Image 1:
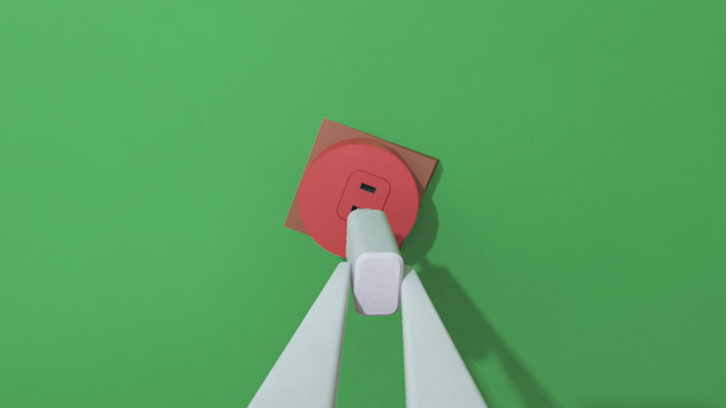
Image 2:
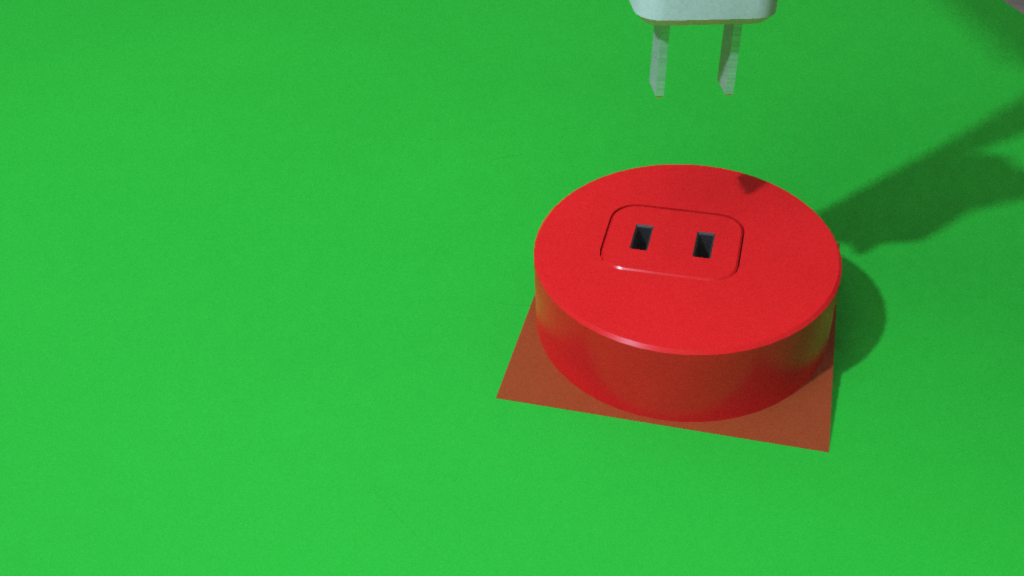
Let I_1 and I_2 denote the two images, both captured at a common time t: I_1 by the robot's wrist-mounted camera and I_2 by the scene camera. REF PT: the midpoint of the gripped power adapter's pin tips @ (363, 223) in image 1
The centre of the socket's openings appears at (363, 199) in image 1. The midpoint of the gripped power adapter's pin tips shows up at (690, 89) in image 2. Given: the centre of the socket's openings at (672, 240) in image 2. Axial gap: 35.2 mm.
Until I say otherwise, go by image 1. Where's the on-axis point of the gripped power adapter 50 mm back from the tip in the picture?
(375, 272)
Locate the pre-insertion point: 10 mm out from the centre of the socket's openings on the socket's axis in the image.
(363, 205)
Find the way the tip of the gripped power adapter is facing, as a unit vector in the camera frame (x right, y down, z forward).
[-0.09, -0.32, 0.94]
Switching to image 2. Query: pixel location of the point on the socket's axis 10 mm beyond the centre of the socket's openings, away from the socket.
(675, 200)
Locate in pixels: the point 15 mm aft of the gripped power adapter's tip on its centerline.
(699, 10)
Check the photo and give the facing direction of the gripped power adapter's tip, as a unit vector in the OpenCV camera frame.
[0.00, 0.82, 0.58]
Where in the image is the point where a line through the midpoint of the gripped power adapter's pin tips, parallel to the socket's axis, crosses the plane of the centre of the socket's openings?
(679, 241)
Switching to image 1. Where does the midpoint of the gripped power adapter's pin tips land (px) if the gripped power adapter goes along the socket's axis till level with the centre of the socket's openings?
(362, 201)
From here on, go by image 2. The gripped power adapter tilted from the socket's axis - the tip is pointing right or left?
Left
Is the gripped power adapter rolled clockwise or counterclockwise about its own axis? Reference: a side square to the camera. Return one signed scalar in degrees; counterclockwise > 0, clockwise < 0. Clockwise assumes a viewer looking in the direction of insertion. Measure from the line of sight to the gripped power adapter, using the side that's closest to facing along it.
14
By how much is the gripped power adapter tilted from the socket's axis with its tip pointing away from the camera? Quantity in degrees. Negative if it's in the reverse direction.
-5
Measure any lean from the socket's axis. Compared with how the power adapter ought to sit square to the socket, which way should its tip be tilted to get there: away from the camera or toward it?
Away from the camera
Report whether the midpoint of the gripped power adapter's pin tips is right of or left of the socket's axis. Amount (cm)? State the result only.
Right, 0.13 cm
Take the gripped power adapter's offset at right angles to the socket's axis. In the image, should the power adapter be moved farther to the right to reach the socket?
No
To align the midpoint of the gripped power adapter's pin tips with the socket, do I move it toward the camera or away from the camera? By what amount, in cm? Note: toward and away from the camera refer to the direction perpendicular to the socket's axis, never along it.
Away, 0.01 cm
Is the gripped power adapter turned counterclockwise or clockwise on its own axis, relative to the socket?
Counterclockwise
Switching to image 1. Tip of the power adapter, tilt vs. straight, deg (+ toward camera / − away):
3°
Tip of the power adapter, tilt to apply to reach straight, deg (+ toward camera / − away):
-3°
